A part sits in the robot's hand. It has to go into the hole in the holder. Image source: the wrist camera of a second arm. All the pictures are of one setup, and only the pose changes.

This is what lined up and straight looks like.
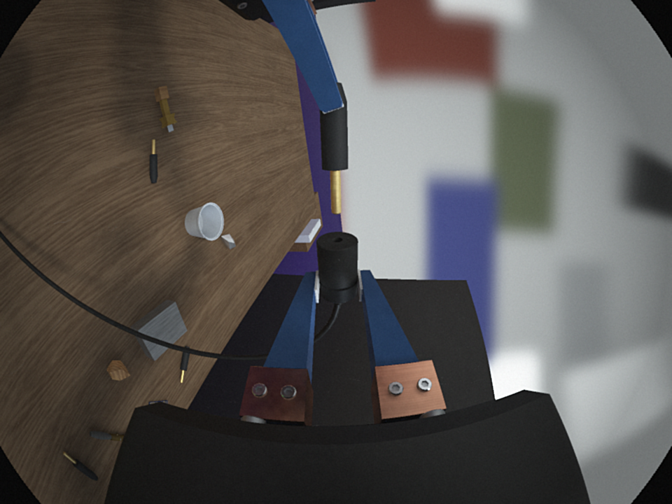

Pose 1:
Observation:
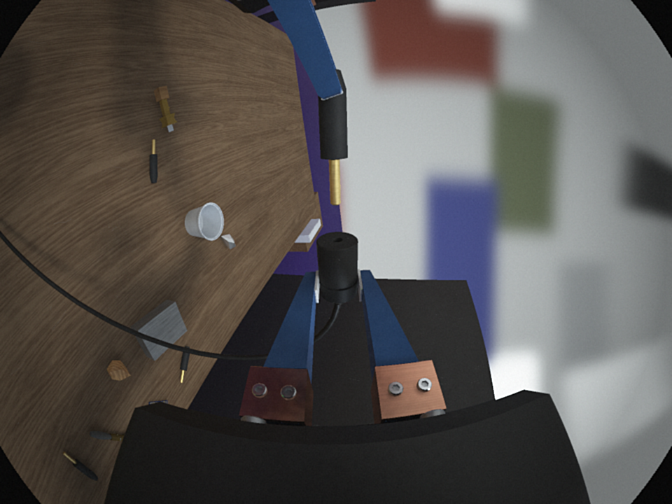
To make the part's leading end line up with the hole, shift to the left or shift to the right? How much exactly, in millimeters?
right, 0.2 mm

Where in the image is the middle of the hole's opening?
[337, 239]

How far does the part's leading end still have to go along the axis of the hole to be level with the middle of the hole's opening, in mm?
16.3 mm

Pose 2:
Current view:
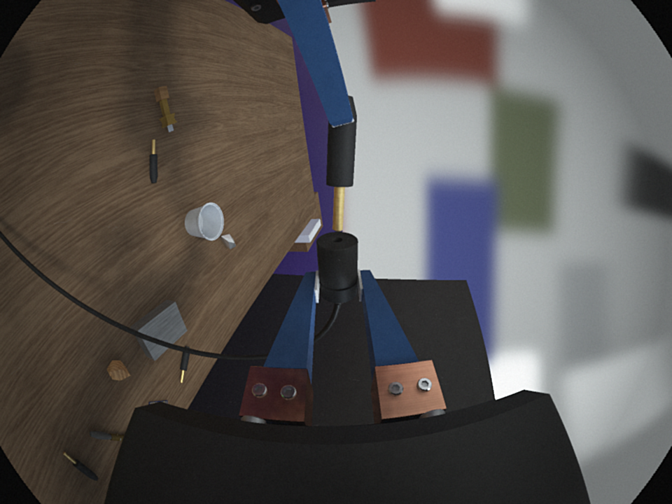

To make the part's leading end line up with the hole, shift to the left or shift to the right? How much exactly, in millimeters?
left, 0.3 mm

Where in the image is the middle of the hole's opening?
[337, 239]

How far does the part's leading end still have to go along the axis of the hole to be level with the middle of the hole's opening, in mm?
6.5 mm

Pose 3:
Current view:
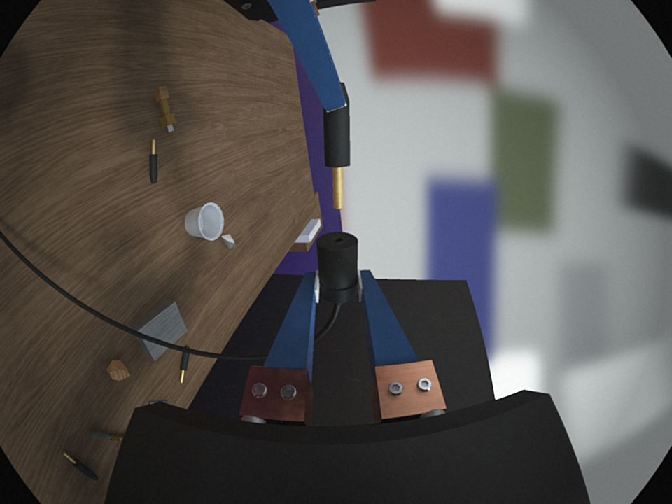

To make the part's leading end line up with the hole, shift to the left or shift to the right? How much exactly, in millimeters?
left, 0.9 mm

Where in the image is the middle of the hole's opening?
[337, 239]

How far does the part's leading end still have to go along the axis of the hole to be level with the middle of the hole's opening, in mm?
12.6 mm

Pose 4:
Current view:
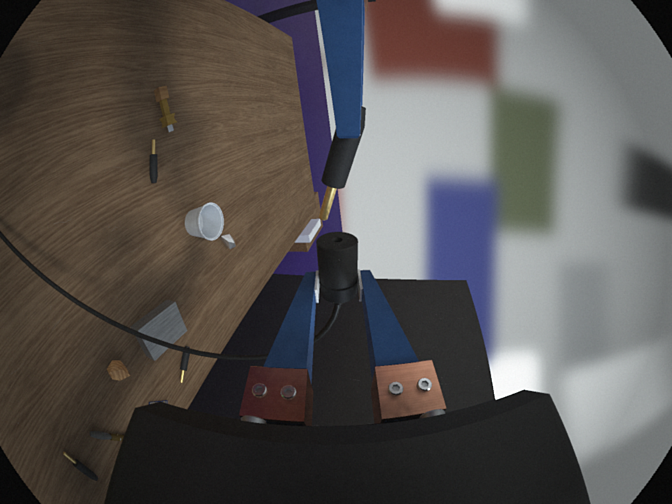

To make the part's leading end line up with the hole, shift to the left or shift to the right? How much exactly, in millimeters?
right, 5.8 mm

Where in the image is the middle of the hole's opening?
[337, 239]

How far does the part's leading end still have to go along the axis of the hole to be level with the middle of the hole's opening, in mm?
6.5 mm

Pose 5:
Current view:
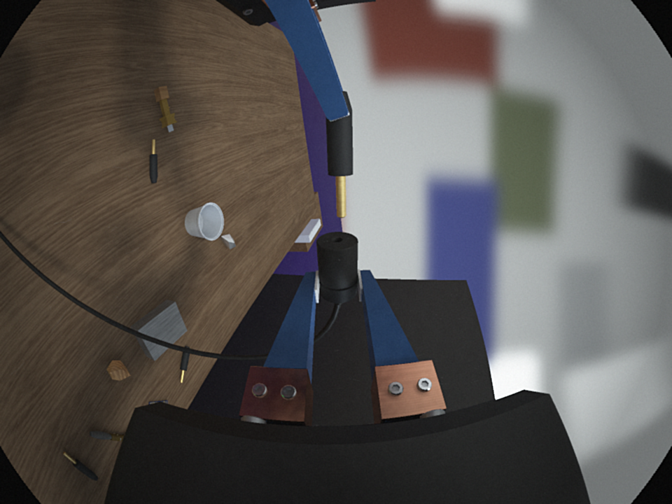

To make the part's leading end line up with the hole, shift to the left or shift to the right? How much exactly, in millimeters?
left, 2.0 mm

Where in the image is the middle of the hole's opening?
[337, 239]

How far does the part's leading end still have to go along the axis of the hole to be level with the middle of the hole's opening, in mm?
9.1 mm

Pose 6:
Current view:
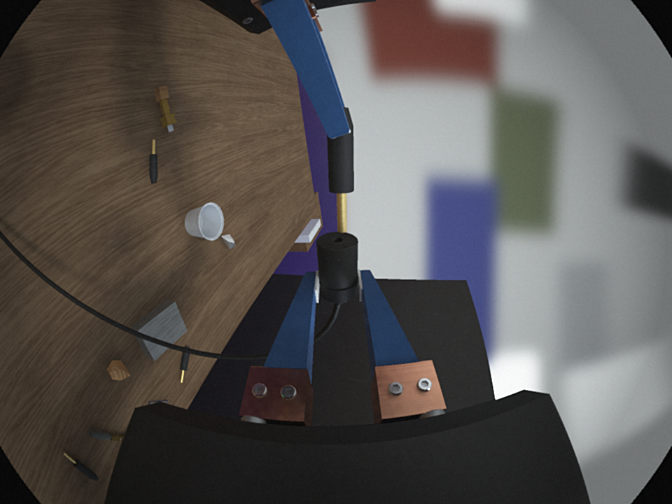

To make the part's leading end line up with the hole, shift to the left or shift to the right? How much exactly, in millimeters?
left, 2.2 mm

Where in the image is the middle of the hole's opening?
[337, 239]

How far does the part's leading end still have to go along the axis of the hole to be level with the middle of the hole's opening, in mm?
2.7 mm

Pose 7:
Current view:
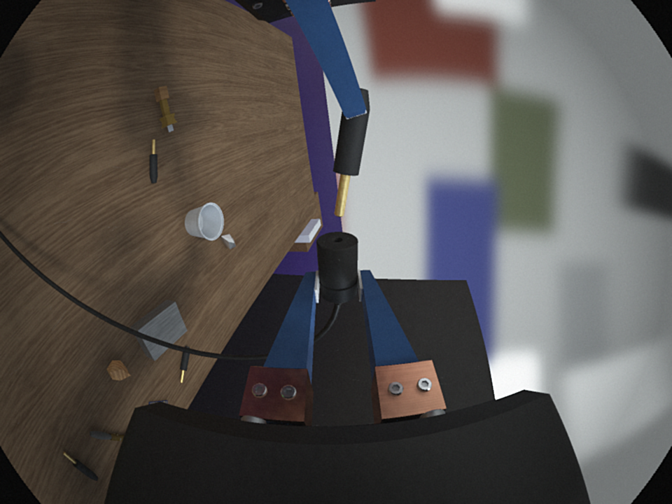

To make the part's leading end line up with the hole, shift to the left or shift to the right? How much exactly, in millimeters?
left, 1.0 mm

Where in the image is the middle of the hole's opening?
[337, 239]

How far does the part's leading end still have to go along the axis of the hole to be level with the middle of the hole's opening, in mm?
10.4 mm
